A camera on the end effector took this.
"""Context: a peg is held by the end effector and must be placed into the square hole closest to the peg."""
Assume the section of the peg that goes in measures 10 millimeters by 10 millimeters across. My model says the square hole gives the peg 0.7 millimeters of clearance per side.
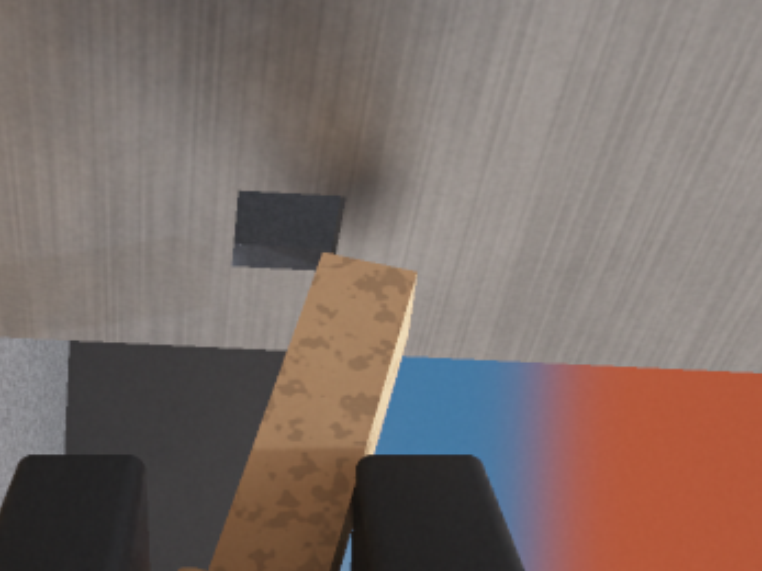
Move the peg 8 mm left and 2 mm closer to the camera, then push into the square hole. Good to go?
Not yet. Tilt the peg's tail end 16 degrees right, pivoting on its tip. Roll it 4 degrees clockwise, as seen from its tail end. Then make that move, and guide it straight in.

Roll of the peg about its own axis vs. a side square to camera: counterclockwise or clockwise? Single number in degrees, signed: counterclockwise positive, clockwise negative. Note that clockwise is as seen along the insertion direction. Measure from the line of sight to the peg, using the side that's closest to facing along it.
8
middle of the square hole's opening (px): (287, 232)
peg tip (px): (366, 294)
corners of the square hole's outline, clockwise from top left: (238, 190), (346, 196), (332, 271), (231, 266)
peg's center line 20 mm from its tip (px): (319, 440)
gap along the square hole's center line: 8 mm
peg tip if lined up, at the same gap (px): (288, 283)
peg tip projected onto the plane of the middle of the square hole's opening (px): (362, 244)
